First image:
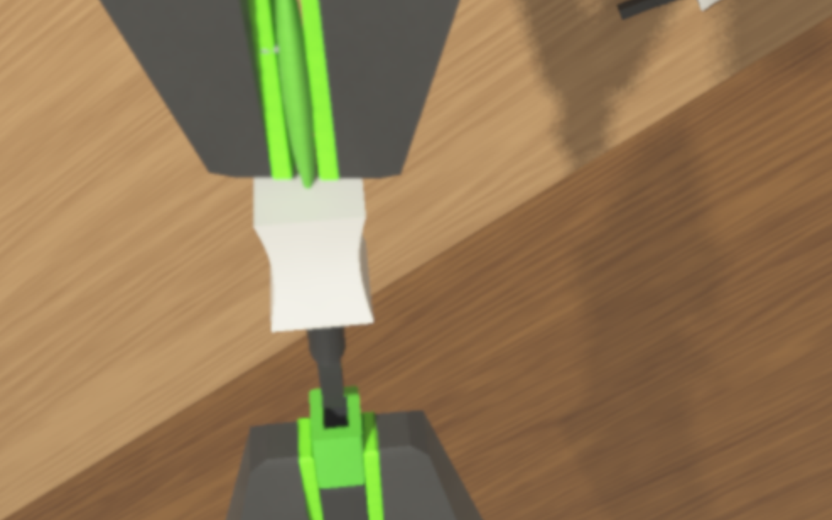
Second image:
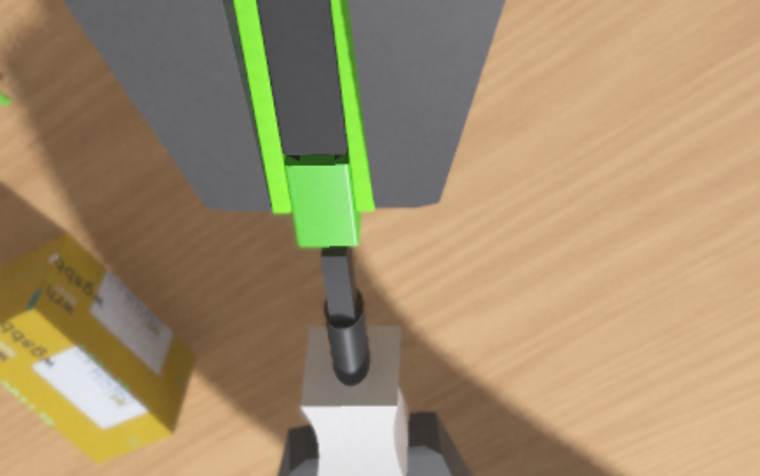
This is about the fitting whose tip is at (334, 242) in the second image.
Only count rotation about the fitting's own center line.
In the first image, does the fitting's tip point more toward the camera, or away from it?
Away

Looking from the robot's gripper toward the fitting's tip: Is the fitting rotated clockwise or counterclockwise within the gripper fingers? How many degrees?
Counterclockwise, 7°

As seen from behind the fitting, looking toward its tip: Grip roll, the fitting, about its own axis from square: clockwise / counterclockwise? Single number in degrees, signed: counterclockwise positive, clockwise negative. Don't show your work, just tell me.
7

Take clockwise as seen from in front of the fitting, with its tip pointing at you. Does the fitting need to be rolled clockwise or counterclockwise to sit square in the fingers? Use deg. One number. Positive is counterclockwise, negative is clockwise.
7

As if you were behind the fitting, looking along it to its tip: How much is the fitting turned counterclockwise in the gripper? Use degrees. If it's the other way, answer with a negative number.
7
